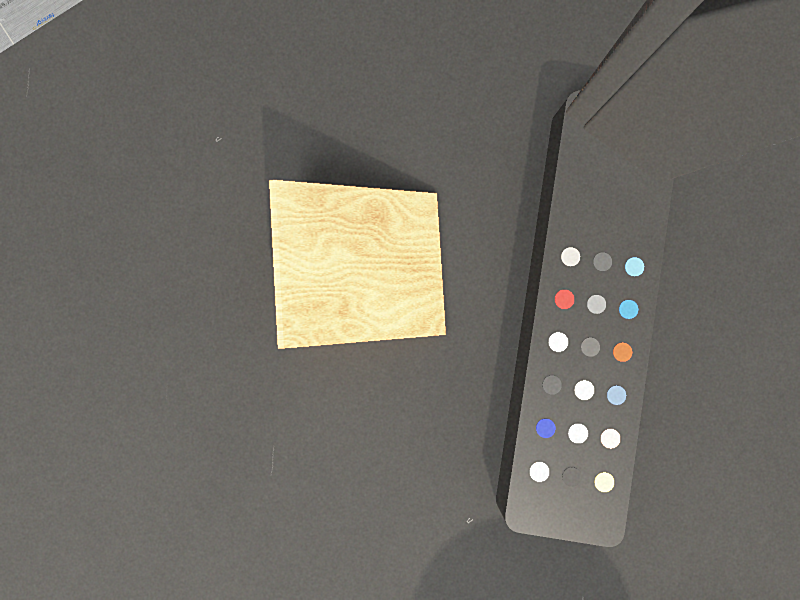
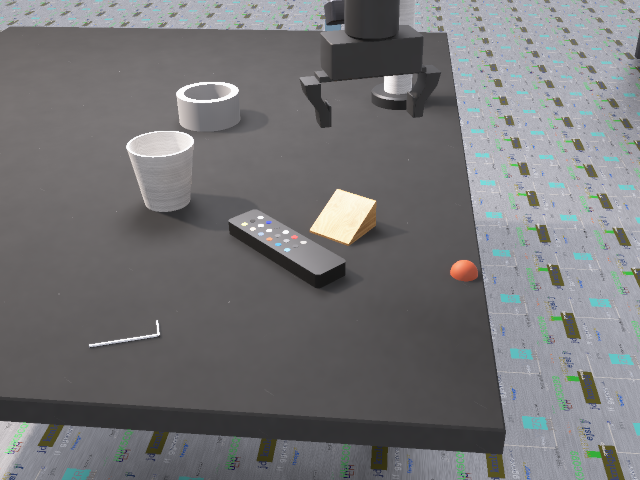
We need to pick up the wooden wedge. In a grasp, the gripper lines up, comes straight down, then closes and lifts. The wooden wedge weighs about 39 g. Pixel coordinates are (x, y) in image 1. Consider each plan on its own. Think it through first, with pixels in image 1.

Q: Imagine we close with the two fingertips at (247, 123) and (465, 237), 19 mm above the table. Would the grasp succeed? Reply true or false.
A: Way in: clear.
The fingers overlap it by 9 mm from their tips.
They meet a corner or a slope.
That's too steep for friction to hold.
Answer: false

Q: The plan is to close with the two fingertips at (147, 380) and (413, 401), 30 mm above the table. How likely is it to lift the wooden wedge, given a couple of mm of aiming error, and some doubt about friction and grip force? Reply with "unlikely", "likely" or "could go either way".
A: Way in: clear.
Between the pads: nothing. They close 4 mm to the side of it.
Answer: unlikely
